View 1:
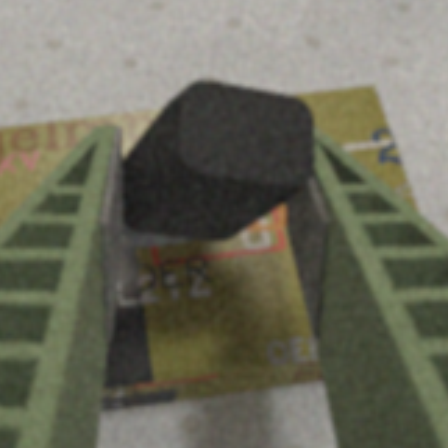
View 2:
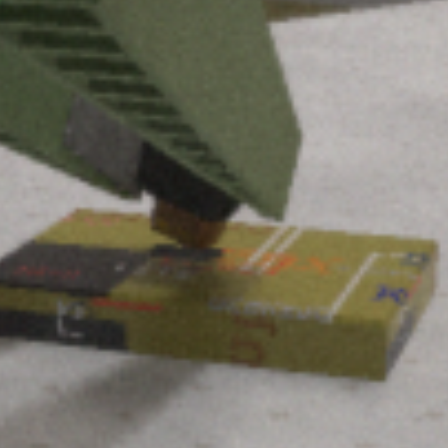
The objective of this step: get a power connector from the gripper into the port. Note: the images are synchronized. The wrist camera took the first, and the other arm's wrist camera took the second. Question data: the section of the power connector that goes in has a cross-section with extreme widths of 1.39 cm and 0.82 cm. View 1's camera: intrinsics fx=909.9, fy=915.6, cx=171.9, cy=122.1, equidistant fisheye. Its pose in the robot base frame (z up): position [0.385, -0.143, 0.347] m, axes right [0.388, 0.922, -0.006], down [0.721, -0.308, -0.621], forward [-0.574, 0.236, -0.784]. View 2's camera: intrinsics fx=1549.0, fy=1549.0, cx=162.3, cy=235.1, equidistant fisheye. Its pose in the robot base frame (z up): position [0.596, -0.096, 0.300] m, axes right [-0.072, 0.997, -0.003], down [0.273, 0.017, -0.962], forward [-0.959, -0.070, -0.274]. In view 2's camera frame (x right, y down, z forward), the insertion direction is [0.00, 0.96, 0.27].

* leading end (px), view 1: (161, 212)
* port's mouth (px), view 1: (161, 222)
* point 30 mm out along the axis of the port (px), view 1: (158, 111)
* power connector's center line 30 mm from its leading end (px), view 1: (225, 154)
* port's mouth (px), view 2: (184, 252)
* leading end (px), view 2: (182, 231)
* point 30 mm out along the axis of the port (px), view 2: (185, 100)
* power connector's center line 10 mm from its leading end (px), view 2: (191, 190)
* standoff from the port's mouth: 4.6 mm
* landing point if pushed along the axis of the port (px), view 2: (182, 254)
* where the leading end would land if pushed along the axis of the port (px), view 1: (161, 227)
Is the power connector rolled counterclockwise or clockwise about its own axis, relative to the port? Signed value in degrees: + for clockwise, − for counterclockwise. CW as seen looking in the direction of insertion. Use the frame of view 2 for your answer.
8
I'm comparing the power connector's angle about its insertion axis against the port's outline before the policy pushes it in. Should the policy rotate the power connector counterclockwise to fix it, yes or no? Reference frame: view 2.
Yes.
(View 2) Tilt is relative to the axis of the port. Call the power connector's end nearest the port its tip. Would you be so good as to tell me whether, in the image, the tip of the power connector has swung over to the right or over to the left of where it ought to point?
It has swung 9° over to the left.
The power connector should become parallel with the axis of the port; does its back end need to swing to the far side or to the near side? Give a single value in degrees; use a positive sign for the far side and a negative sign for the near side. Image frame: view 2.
23
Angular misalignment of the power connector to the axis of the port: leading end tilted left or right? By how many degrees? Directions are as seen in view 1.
left, 18°
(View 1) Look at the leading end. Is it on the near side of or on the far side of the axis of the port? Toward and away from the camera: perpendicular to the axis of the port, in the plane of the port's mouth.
near side
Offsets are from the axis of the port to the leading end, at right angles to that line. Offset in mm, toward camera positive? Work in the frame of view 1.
1.0 mm
